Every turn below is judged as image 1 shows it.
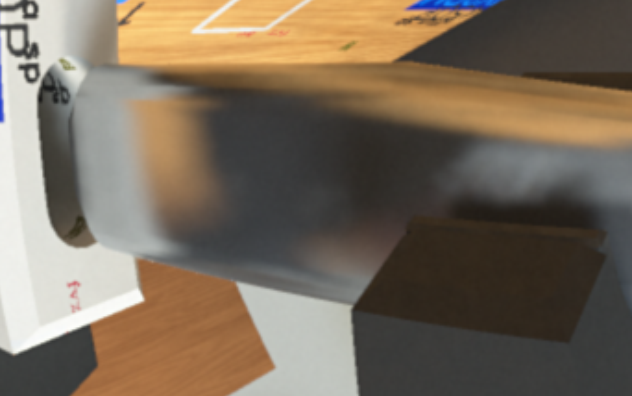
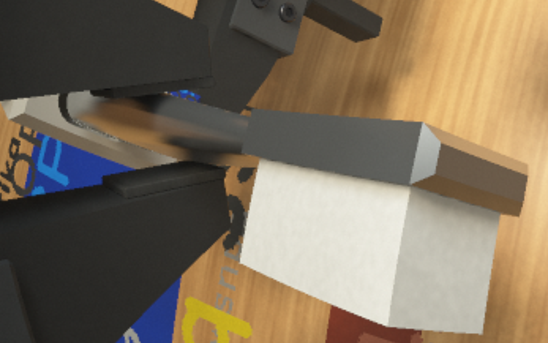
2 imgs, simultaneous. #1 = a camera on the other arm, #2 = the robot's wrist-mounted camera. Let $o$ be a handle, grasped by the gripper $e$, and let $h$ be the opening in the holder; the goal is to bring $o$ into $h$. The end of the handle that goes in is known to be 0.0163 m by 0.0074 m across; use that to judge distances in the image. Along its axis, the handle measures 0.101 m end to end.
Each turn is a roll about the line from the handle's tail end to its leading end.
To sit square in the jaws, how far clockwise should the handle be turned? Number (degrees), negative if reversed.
-25
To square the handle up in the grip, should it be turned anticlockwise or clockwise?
Anticlockwise
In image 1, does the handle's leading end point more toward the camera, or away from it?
Away
